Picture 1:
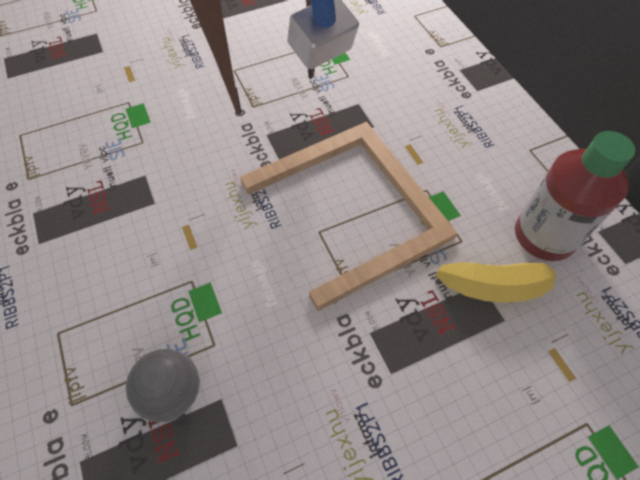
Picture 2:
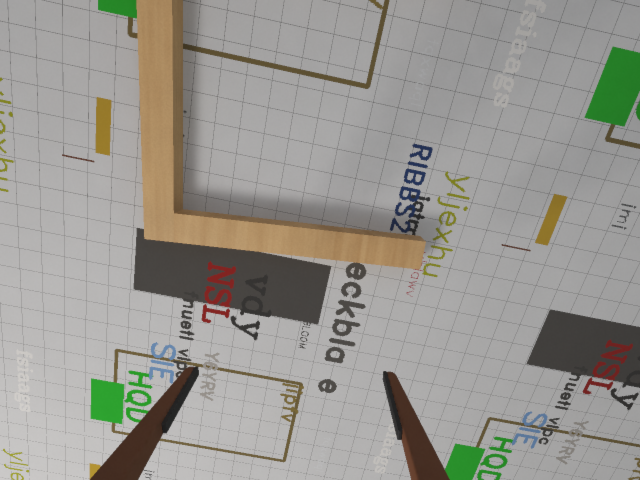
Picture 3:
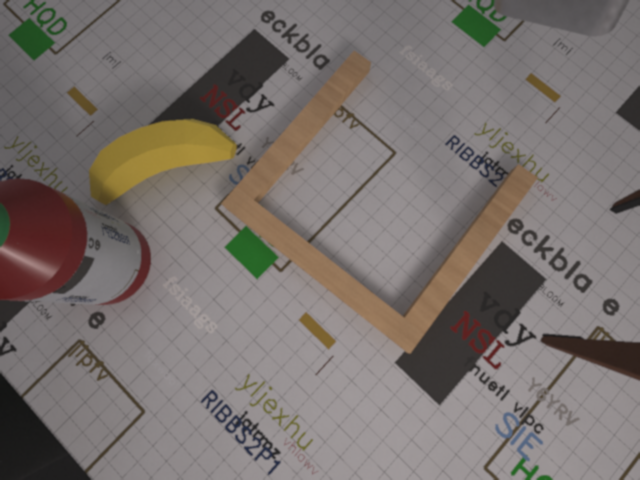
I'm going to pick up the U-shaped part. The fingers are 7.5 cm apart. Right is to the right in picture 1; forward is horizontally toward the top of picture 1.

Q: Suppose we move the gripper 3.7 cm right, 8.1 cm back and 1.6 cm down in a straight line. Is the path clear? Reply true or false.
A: true
